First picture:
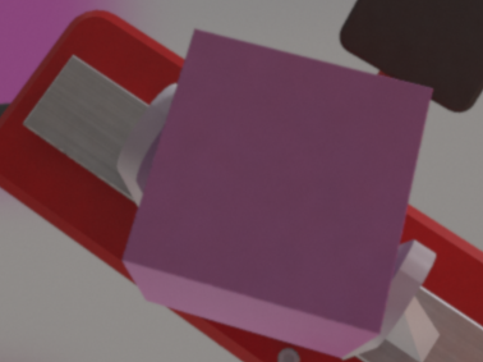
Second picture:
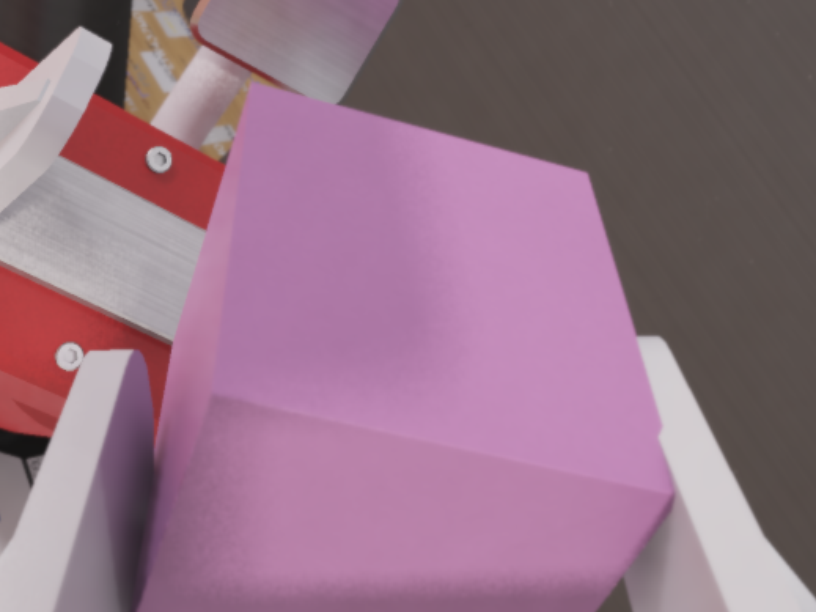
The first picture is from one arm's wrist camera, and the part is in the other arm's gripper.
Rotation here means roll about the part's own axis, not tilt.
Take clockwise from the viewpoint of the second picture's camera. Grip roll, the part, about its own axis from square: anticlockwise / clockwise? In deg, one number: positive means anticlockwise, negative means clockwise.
-19
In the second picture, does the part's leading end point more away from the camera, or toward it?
away
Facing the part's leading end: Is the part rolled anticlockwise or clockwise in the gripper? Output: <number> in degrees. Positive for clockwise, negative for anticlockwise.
-19
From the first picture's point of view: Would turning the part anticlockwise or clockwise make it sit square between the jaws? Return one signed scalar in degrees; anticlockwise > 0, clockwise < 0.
-19
